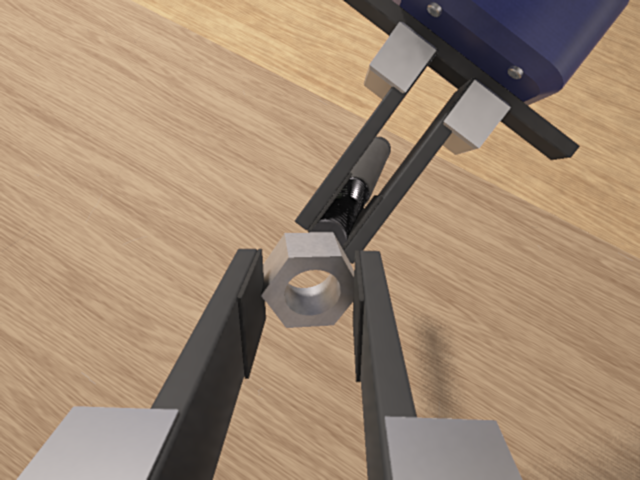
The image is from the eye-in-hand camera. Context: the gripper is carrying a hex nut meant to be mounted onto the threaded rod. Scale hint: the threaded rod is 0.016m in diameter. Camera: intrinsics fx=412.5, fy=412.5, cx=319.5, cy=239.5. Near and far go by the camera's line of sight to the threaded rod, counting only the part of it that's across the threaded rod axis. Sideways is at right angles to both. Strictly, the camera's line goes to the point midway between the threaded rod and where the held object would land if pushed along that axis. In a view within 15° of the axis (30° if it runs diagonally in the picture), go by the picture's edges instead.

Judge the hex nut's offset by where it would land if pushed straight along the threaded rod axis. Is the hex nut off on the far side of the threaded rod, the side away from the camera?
No
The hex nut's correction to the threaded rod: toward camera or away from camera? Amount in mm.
Away from camera, 2.3 mm.
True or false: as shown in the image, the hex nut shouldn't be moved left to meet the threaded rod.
True
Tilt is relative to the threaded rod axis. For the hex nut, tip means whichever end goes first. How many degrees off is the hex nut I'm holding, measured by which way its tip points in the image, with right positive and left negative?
-24°
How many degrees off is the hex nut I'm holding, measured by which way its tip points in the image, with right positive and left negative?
-24°
